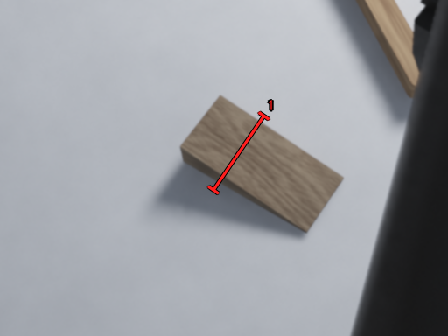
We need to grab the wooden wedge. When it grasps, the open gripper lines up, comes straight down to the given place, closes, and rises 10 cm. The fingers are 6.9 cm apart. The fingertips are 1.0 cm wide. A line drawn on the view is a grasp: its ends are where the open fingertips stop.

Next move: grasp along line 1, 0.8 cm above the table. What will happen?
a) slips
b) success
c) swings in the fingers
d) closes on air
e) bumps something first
b
